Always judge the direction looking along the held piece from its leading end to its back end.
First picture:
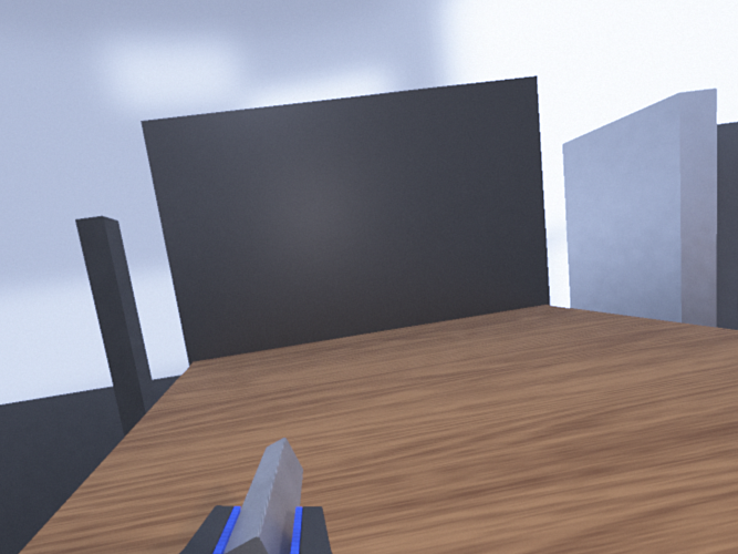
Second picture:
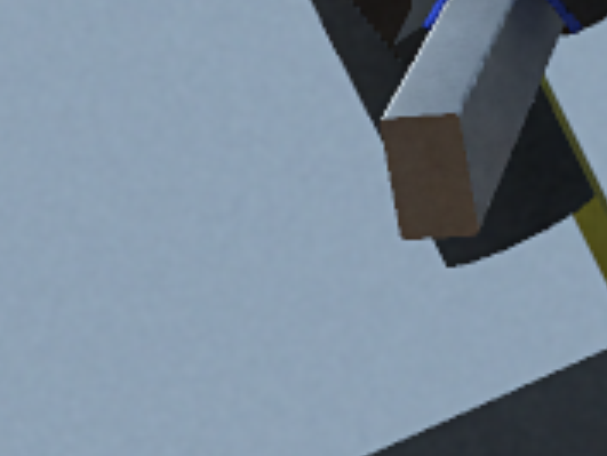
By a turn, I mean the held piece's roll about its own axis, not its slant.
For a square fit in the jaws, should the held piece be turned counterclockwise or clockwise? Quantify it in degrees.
counterclockwise, 29°
